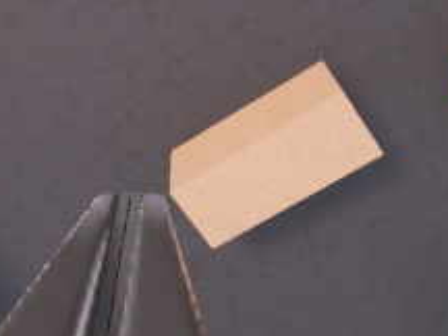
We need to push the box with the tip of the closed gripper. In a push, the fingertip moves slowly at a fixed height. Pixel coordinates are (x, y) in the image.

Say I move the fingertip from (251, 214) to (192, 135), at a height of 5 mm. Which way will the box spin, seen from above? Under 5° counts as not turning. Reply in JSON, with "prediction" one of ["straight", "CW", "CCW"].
{"prediction": "CW"}
